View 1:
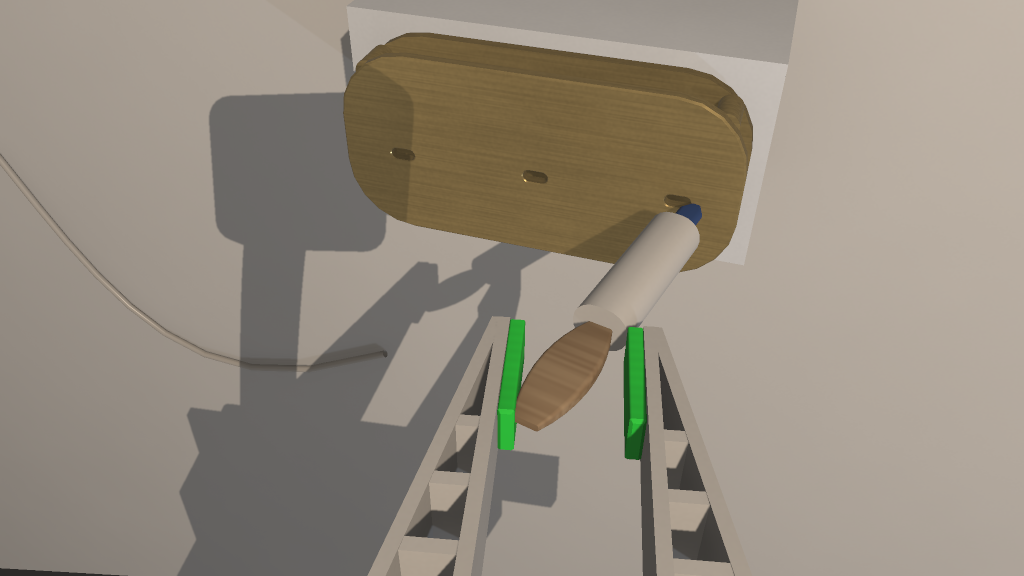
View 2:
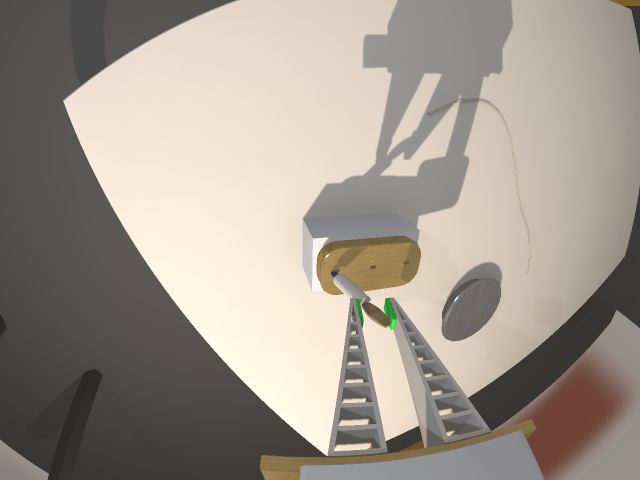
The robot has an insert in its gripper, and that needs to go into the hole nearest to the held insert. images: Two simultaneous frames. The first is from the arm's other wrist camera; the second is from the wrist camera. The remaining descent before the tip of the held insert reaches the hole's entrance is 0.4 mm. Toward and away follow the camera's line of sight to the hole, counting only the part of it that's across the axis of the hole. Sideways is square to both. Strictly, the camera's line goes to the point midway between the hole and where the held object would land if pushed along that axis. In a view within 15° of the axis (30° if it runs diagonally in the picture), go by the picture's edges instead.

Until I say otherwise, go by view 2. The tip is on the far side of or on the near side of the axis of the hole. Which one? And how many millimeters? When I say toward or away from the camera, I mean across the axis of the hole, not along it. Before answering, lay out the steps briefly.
View 2: tip at x=332, y=272, hole at x=336, y=271
View 1: tip at x=695, y=206, hole at x=677, y=202
Let g be the gap along the axis, d the offset away from view 2's camera, and s the offset to the right in view 2
s ≈ -3.3 mm
In view 2 it looks -1.1 mm out along the axis: 0.58 g + 0.82 d + 0.01 s = -1.1
In view 1 it looks -0.2 mm out along the axis: 0.54 g - 0.7 d + 0.47 s = -0.2
Solving: g = 0.4 mm, d = -1.6 mm
Answer: 1.6 mm to the near side
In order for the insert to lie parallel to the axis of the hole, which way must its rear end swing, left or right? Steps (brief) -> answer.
Tip at x=332, y=272
50 mm back along its center line: x=371, y=310
If it were straight, that would be at x=354, y=314
The difference has a component of 17.4 px right
At about 1.68 px/mm, that's 17.4 / 1.68 = 10.4 mm
Its rear end leans asin(10.4 / 50) = 12° that way, so its tip points left
Answer: left
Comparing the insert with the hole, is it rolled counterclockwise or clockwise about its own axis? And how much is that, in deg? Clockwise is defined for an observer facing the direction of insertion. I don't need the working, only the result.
0°
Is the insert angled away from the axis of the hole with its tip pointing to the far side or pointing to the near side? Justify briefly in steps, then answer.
If it were straight, the insert would be seen about 35° from end-on
It's seen about 42° from end-on
Its rear end leans 42 - 35 = 7° to the far side, so its tip points to the near side
Answer: near side
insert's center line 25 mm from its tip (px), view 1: x=643, y=272
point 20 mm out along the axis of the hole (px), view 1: x=659, y=259
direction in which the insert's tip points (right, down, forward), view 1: [0.51, -0.54, 0.67]
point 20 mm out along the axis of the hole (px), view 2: x=345, y=286
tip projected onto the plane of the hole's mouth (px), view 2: x=331, y=271
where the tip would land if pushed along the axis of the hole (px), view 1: x=696, y=205
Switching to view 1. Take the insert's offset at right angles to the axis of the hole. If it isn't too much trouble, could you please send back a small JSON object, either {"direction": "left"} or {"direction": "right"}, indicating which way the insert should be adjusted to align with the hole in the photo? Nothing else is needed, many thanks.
{"direction": "left"}
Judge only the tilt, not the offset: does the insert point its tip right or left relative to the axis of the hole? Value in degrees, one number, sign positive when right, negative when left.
+13
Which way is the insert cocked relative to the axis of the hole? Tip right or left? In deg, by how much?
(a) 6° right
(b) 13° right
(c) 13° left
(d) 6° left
b
